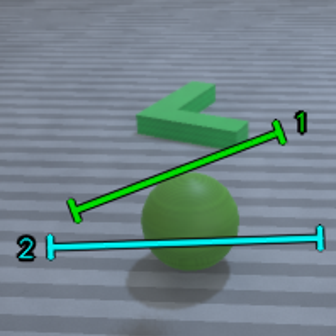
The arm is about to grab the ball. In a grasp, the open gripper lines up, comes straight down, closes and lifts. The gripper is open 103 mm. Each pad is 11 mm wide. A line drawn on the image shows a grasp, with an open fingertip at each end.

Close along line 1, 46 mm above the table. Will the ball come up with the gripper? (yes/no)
no
